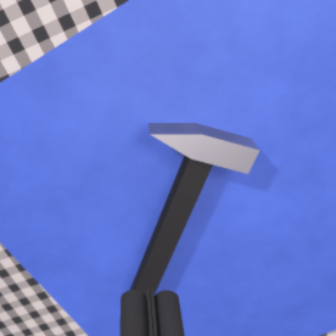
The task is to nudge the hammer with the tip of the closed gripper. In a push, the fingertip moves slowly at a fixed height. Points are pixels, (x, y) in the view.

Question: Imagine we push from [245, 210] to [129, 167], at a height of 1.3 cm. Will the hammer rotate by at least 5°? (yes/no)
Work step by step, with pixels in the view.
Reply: In the view, it goes mostly left.
The center of mass is at [203, 157].
The push's line passes below the center of mass.
Pushing left, below the center of mass, turns it clockwise.
Answer: yes
